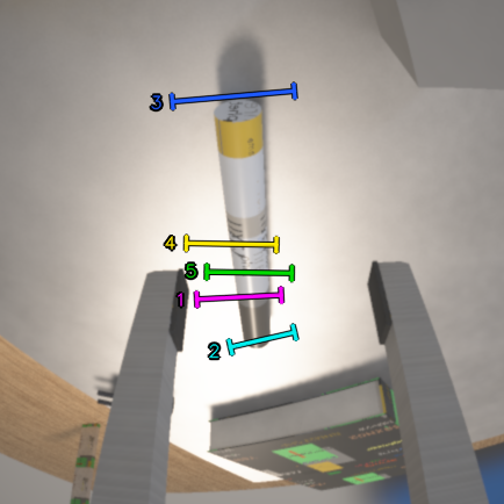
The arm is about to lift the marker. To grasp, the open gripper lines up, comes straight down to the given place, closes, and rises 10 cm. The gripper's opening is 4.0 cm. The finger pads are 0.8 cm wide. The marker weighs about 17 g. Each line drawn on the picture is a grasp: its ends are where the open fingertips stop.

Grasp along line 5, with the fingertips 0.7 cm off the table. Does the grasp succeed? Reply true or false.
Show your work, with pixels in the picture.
Open fingertips: [206, 271] and [291, 273]
Way in: clear.
The fingers overlap it by 0.9 cm from their tips.
Width at the pads: 1.6 cm
Once gripped, the pads press on it head-on.
Weight: about 17 g
Center of mass: [249, 253], 1.5 cm horizontally from the middle of where it's gripped
The pads can hold that.
Answer: true
